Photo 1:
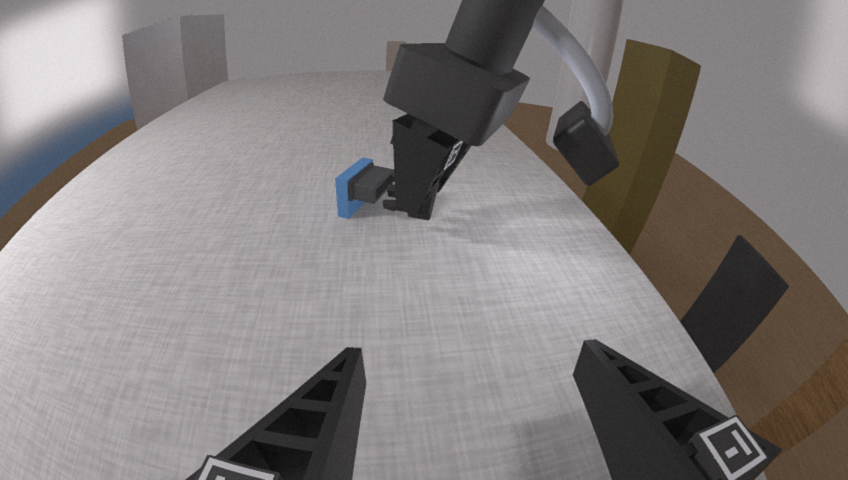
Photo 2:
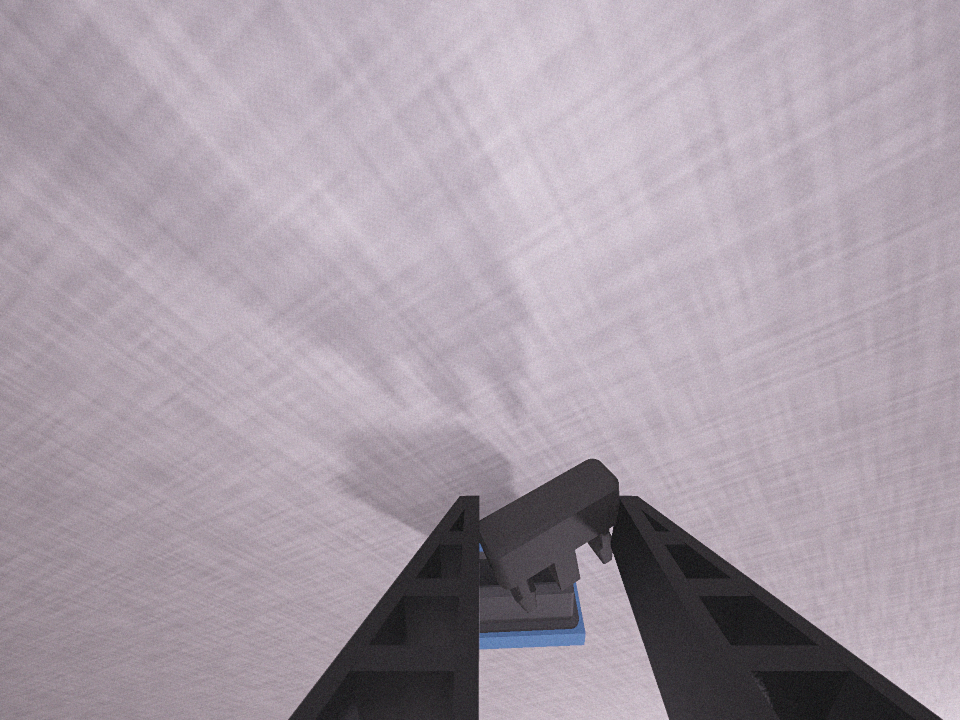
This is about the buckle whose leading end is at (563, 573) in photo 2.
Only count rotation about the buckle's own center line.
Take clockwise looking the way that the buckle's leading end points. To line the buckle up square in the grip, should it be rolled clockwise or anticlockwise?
clockwise
